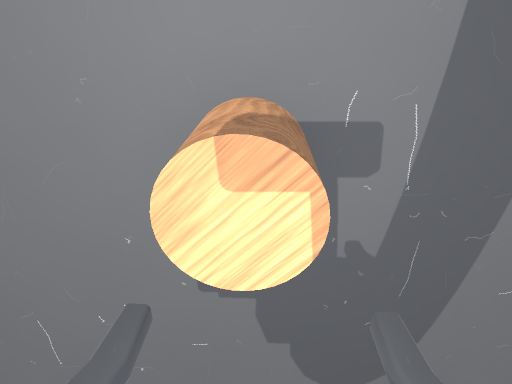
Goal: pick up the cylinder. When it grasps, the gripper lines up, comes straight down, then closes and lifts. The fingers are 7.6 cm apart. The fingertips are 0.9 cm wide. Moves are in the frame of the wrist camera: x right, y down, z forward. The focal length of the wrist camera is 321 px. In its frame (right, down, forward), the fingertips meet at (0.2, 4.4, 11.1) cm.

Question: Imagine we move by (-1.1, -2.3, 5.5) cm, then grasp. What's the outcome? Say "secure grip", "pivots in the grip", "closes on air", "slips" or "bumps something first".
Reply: slips

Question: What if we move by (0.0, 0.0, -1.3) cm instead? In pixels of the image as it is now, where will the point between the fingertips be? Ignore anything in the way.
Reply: (261, 334)

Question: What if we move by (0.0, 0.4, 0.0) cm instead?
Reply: (260, 328)

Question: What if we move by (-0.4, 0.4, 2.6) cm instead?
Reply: (249, 304)

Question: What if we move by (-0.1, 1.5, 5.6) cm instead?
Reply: (256, 303)

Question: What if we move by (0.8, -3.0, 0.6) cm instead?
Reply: (282, 229)

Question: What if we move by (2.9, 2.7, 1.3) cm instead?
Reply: (333, 374)

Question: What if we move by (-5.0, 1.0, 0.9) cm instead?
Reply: (128, 336)
